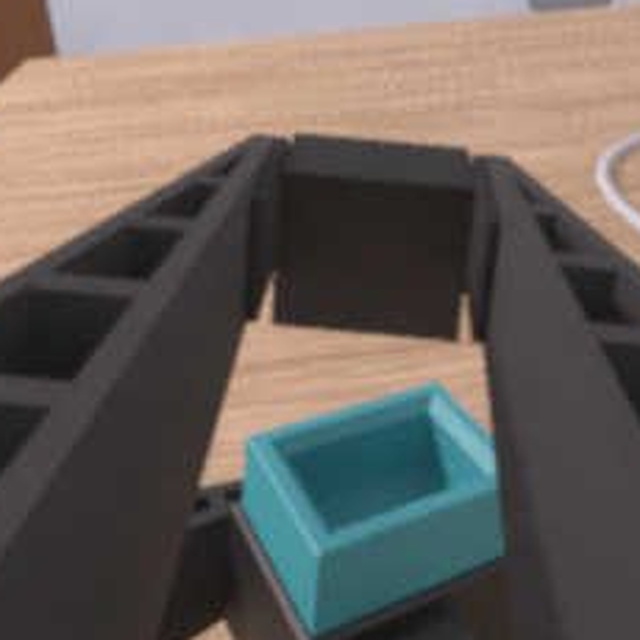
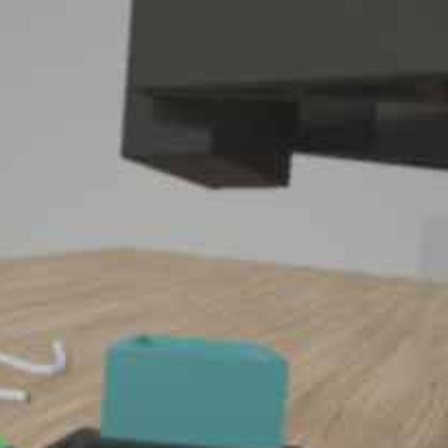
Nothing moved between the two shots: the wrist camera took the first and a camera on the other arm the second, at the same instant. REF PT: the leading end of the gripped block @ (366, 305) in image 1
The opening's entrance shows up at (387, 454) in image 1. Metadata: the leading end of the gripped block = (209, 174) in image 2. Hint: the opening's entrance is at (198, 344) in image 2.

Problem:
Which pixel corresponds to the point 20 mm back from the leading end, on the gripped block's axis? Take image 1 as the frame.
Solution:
(378, 178)

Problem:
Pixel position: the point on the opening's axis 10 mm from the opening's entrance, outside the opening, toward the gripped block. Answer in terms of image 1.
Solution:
(392, 399)

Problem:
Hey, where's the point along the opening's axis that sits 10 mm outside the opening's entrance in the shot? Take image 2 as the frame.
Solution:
(203, 285)

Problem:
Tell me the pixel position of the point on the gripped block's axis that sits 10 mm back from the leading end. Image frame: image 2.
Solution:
(215, 108)

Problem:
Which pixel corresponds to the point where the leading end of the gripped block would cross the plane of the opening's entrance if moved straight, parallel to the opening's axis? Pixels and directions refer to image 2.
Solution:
(195, 346)

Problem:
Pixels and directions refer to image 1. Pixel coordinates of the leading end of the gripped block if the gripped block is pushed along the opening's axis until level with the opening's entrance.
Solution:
(352, 463)

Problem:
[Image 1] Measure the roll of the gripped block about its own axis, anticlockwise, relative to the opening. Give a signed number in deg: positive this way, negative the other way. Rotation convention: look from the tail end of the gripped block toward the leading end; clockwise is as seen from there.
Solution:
-32

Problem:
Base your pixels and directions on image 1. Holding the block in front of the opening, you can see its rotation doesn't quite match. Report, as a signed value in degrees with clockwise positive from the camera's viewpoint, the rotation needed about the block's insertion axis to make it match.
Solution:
-32 degrees

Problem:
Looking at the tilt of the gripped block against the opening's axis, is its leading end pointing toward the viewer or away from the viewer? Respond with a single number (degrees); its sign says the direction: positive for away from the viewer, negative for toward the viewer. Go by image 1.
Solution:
0

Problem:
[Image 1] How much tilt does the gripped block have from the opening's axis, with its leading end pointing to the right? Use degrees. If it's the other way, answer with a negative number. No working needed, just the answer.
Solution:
0

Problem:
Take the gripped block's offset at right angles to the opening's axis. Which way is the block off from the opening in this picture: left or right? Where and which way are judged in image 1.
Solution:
left

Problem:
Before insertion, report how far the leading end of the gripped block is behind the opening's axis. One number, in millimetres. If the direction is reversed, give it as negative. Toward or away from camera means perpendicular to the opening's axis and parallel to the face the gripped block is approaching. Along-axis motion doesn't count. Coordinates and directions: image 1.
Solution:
-2.7

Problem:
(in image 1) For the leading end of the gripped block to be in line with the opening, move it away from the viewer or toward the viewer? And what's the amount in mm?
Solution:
away, 2.7 mm

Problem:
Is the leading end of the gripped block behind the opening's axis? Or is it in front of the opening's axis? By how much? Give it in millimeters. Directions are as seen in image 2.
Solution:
in front, 5.8 mm

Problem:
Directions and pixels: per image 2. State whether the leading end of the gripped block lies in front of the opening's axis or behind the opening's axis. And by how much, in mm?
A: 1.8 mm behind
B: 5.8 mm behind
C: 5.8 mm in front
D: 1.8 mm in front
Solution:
C

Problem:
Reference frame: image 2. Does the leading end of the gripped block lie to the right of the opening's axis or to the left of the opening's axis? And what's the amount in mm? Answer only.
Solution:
left, 0.6 mm
